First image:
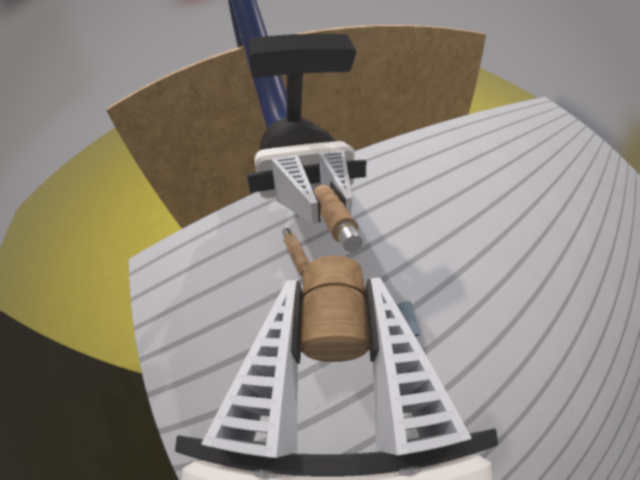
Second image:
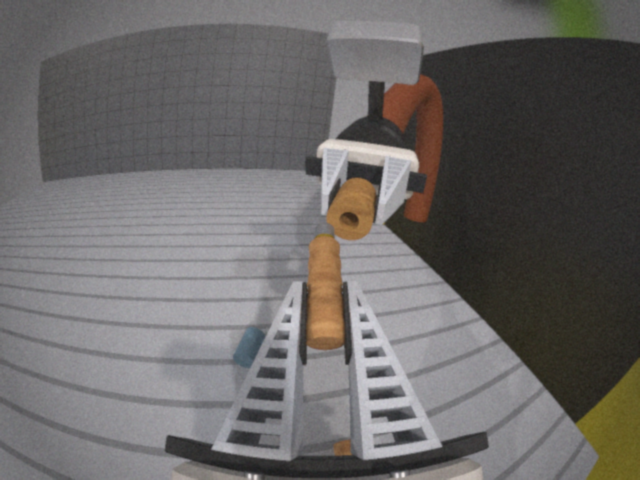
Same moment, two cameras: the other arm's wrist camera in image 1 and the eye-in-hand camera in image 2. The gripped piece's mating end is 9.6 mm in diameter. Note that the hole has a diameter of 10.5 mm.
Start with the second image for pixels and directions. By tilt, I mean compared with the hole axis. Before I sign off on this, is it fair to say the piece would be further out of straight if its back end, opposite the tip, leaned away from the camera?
Yes

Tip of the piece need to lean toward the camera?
No

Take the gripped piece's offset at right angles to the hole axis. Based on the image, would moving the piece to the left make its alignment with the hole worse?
Yes

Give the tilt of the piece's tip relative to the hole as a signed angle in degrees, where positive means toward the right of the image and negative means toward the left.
-17°

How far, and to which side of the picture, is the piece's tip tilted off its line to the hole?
17° to the left
